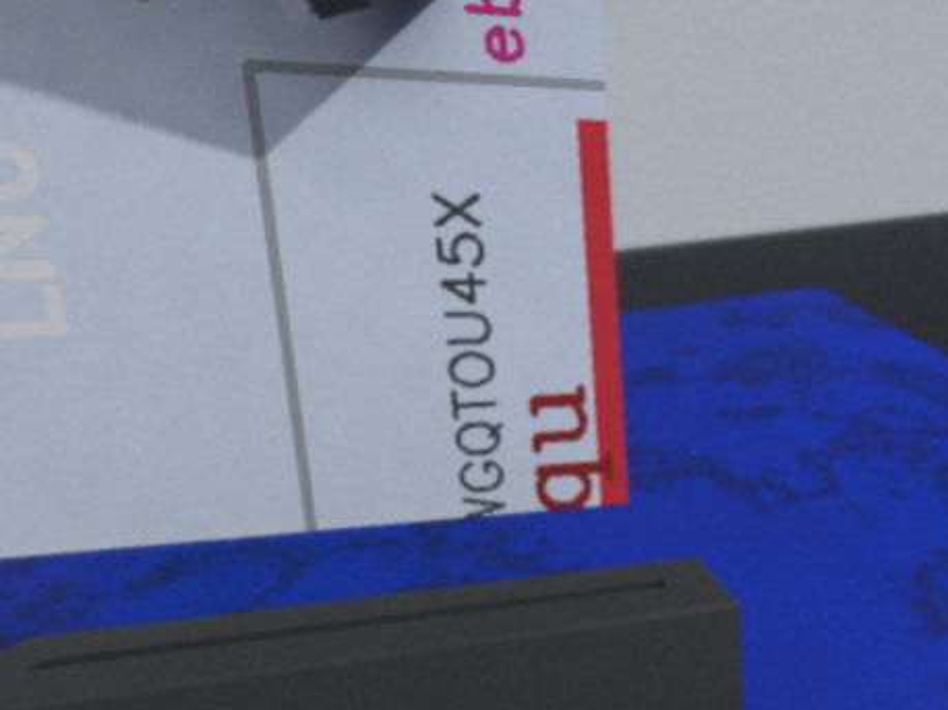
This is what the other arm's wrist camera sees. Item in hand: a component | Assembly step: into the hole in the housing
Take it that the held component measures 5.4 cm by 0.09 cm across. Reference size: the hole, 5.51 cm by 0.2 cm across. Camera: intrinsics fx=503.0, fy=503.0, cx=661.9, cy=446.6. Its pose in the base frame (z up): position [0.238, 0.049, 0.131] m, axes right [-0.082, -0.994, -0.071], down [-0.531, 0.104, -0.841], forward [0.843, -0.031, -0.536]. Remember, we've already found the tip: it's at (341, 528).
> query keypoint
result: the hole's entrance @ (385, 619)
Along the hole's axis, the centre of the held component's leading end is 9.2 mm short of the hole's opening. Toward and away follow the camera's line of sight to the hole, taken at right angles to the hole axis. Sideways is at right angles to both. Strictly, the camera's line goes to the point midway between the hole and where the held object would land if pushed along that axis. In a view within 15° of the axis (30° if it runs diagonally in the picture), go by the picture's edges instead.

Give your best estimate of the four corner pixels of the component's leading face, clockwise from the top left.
(6, 559), (17, 556), (613, 504), (614, 506)
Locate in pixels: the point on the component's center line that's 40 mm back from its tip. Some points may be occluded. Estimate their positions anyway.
(281, 65)
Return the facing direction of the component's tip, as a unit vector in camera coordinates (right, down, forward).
[0.05, 0.99, 0.13]
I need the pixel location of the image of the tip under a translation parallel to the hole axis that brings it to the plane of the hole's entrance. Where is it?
(353, 622)
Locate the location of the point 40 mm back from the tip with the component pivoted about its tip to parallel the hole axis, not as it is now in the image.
(281, 65)
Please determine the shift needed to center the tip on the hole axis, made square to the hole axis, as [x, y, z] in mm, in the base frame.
[0.0, -3.0, -0.2]
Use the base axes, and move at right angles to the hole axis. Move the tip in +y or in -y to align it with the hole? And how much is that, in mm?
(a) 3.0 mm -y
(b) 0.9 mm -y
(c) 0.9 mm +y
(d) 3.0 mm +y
a
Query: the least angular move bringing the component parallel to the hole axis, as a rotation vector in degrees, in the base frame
[0, 0, 0]
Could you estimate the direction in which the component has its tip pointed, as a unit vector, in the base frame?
[-0.42, 0.05, -0.90]
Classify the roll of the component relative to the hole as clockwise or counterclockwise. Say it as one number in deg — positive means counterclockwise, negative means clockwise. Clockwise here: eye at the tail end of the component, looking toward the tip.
-2
